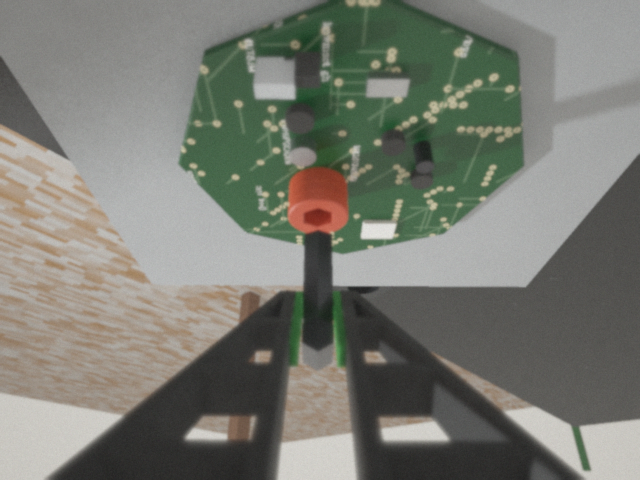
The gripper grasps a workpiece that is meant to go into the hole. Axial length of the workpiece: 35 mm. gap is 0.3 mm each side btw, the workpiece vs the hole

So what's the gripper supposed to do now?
It's lined up and straight, so push it straight in.
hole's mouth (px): [318, 218]
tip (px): [318, 236]
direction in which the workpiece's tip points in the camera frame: [0.00, -0.85, 0.53]
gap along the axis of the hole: 0.6 cm
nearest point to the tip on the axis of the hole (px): [318, 237]
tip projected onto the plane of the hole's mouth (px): [318, 218]
